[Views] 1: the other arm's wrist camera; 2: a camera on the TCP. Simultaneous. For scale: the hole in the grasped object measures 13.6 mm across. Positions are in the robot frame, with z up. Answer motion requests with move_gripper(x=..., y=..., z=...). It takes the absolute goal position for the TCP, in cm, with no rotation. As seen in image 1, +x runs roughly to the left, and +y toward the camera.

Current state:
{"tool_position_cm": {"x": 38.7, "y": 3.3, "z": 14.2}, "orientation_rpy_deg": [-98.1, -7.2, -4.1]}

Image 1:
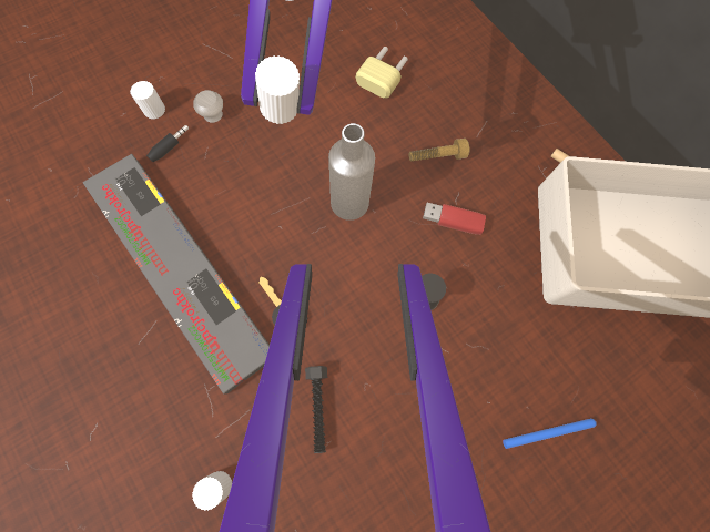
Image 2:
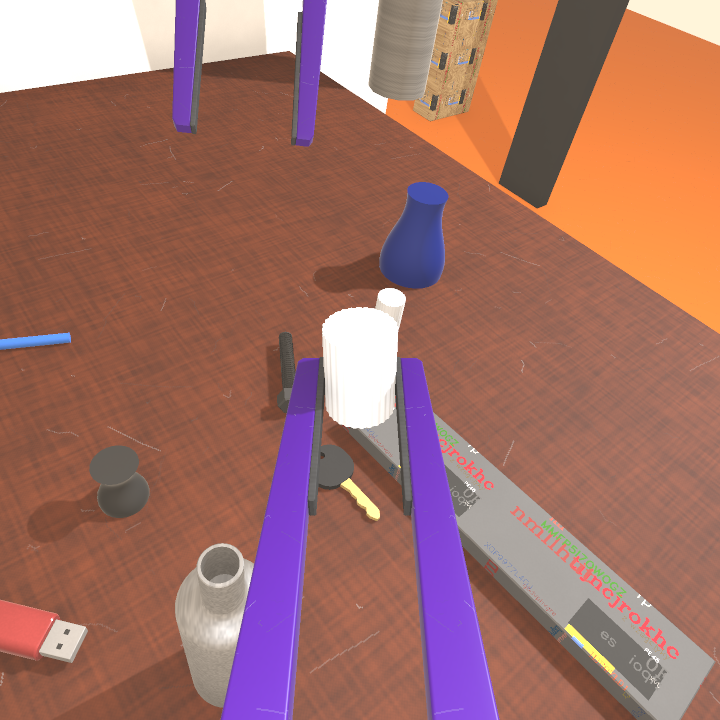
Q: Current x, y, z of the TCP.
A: {"x": 38.7, "y": 3.3, "z": 14.2}

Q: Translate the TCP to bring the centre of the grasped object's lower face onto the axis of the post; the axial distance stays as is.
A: move_gripper(x=35.3, y=1.3, z=14.2)

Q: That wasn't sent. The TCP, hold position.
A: move_gripper(x=38.7, y=3.3, z=14.2)

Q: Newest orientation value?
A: [-98.1, -7.2, -4.1]
